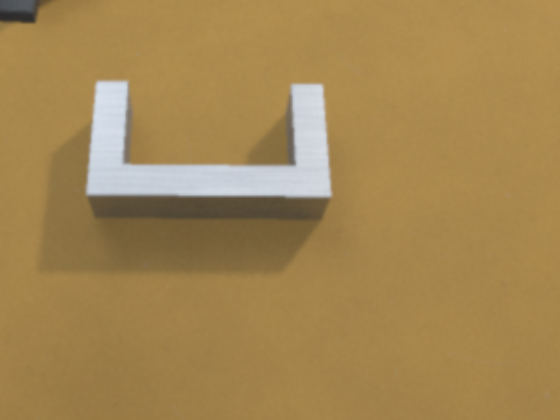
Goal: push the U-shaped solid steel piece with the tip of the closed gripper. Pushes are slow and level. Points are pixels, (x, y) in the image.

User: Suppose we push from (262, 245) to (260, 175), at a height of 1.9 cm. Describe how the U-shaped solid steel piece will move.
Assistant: It slides, and turns counterclockwise by about 20° (seen from above).
